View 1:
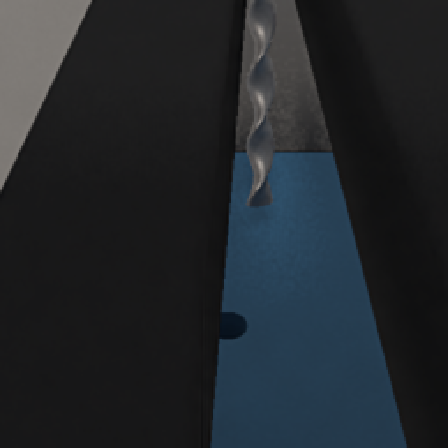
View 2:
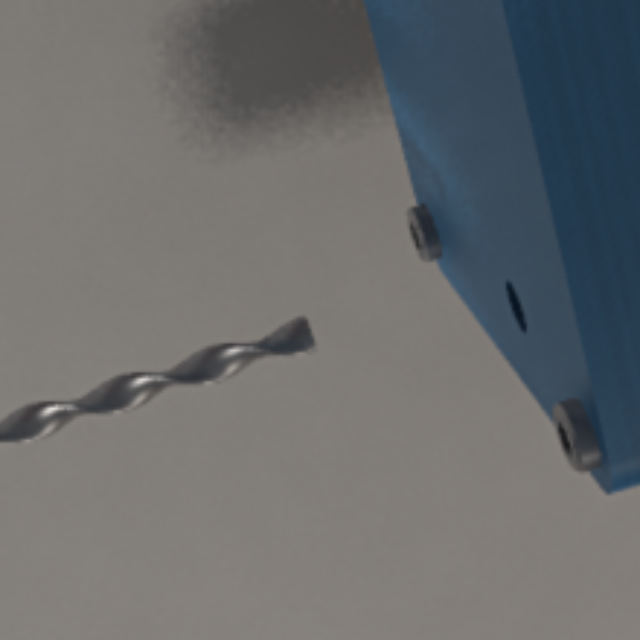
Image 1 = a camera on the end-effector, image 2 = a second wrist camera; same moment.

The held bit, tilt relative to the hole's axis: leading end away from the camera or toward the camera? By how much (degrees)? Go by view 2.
0°
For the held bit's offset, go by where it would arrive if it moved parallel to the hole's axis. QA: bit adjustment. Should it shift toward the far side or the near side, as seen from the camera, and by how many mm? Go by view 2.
Far side, 1.8 mm
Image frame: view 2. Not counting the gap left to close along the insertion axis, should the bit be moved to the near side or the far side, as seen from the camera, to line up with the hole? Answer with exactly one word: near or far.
far
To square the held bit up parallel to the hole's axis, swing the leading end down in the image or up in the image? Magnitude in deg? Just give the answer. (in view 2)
0°
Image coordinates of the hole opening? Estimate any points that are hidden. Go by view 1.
(227, 325)
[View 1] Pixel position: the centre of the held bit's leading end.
(259, 202)
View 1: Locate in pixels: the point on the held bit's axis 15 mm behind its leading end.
(260, 95)
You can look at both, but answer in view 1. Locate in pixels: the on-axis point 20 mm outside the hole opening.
(228, 191)
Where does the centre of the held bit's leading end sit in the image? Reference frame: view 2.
(311, 333)
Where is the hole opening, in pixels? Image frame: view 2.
(516, 306)
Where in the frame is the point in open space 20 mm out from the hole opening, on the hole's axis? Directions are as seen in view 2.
(305, 373)
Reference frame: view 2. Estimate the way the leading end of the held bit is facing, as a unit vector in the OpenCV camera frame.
[0.94, -0.31, -0.14]
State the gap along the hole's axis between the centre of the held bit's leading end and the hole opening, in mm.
18.4
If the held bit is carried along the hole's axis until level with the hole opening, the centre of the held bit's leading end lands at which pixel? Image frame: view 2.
(507, 270)
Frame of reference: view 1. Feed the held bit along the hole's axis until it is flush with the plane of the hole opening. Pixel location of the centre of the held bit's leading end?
(258, 325)
